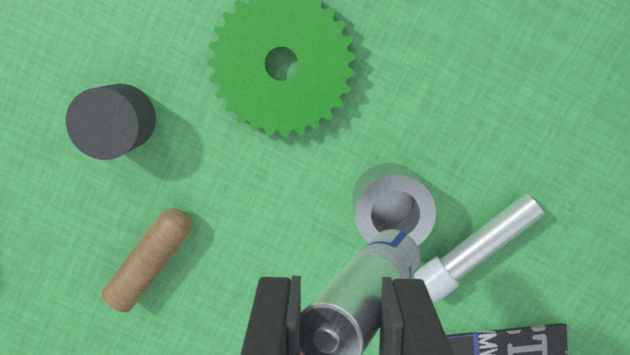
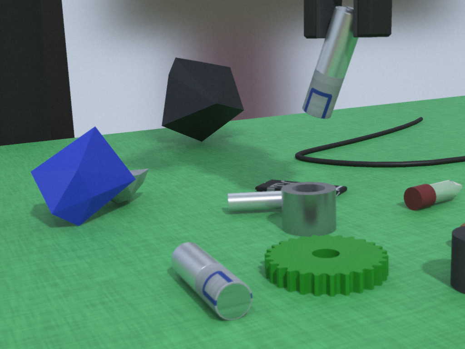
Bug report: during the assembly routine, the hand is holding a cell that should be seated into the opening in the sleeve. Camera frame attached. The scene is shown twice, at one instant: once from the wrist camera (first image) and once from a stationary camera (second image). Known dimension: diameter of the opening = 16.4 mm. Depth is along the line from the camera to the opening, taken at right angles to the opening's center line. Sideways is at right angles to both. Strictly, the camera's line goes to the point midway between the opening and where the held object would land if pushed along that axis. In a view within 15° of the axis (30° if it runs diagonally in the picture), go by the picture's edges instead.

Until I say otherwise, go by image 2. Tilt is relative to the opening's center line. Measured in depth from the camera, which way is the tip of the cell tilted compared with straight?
Away from the camera

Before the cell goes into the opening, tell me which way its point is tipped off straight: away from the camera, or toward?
Away

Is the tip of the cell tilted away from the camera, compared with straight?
Yes

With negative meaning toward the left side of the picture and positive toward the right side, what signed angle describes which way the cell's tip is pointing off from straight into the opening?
-19°

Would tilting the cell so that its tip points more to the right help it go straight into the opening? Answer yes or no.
yes

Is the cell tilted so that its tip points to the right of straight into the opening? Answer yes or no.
no

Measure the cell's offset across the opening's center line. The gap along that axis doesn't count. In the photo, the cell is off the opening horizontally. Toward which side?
The right side

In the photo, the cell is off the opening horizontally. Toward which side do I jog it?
The left side

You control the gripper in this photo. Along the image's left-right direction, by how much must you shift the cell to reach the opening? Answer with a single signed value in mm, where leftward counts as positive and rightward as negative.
+4 mm

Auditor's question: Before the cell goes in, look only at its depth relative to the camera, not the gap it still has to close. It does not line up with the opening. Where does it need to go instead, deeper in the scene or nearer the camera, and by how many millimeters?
Deeper in the scene, 2 mm
